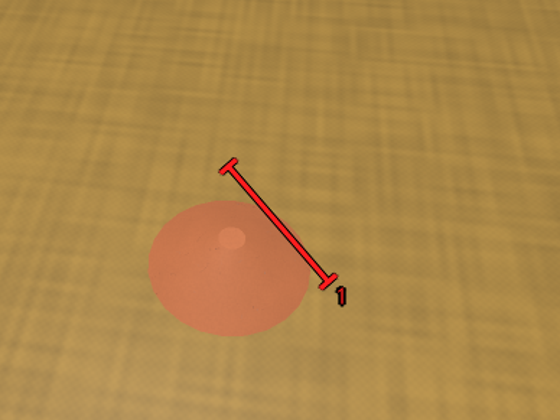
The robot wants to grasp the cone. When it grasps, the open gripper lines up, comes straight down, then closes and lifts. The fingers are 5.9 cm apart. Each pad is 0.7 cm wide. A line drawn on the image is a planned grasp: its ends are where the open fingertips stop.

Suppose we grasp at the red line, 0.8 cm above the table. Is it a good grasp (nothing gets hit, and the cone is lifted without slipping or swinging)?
No
